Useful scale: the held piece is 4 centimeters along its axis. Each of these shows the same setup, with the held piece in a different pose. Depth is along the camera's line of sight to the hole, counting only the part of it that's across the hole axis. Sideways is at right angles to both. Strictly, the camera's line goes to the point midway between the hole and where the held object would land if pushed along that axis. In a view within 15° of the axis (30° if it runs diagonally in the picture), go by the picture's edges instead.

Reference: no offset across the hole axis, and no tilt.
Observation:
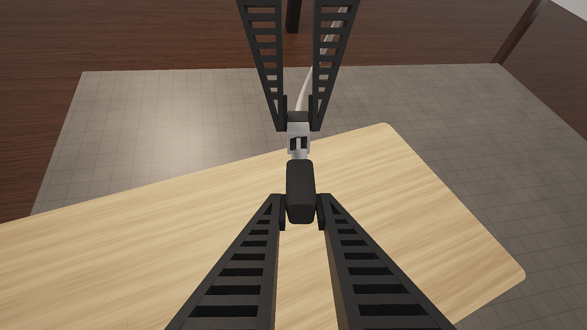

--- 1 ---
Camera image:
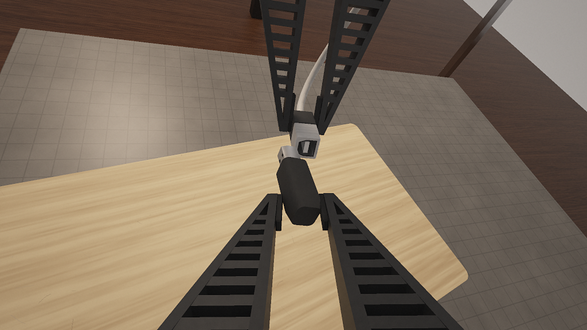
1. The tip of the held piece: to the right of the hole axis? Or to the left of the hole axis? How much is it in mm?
9.9 mm left
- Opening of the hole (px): (306, 148)
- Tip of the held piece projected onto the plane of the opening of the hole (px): (285, 149)
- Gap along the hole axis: 2.1 mm

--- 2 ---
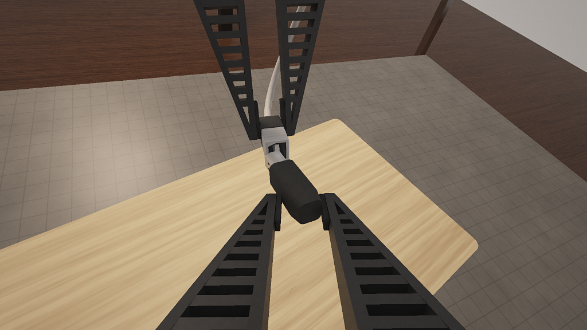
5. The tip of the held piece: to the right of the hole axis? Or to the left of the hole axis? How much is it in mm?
3.6 mm left
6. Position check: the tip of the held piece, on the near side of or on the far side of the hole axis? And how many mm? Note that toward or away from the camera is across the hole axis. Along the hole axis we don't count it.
0.7 mm to the far side
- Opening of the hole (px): (277, 151)
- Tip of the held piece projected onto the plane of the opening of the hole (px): (270, 154)
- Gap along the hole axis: 3.7 mm

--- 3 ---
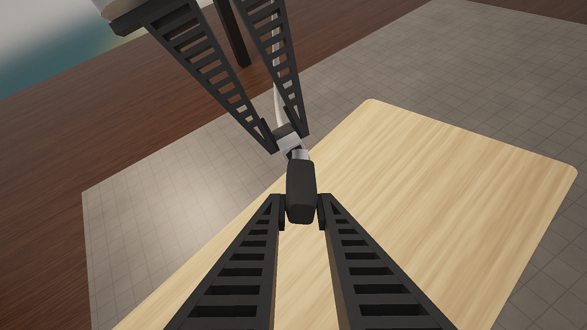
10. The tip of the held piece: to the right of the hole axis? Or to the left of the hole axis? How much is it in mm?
1.4 mm right
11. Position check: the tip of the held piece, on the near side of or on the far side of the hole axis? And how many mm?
2.1 mm to the near side
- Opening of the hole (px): (296, 155)
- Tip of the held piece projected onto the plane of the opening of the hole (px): (296, 151)
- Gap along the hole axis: 4.8 mm

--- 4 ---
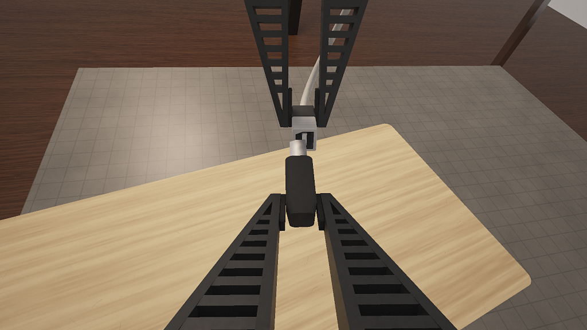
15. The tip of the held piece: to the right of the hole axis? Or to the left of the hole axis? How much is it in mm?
3.4 mm left
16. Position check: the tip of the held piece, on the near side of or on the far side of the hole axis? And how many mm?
0.2 mm to the far side
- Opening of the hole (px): (304, 140)
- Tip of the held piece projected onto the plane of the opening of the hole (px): (297, 141)
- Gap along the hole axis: 4.1 mm

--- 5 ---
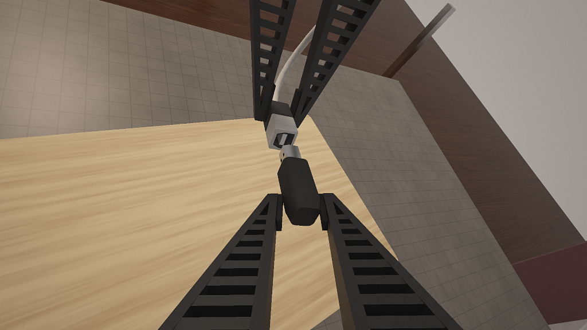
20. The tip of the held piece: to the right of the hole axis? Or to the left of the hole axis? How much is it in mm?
0.6 mm right
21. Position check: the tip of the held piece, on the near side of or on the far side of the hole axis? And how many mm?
2.5 mm to the far side
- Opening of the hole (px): (283, 140)
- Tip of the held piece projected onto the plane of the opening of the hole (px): (285, 144)
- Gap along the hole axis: 5.5 mm

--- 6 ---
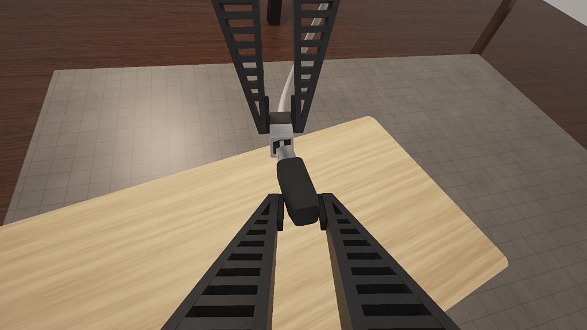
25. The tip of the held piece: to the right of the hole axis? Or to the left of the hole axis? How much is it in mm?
0.7 mm right
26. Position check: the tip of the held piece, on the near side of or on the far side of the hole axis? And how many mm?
1.5 mm to the near side
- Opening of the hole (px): (282, 147)
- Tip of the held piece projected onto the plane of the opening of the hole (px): (283, 145)
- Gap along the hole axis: 6.2 mm

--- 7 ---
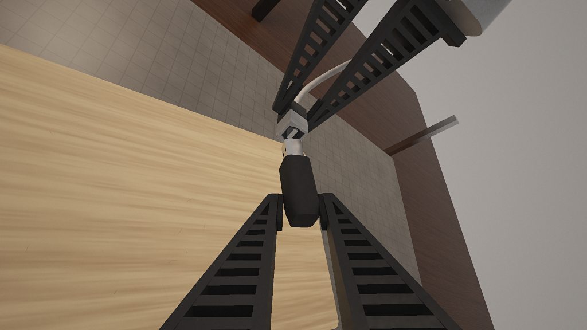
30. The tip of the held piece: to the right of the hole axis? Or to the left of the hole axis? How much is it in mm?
0.9 mm left
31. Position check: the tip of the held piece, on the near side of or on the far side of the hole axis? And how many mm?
2.2 mm to the near side
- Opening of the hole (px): (292, 135)
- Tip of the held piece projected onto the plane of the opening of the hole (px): (290, 131)
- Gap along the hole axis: 12.3 mm
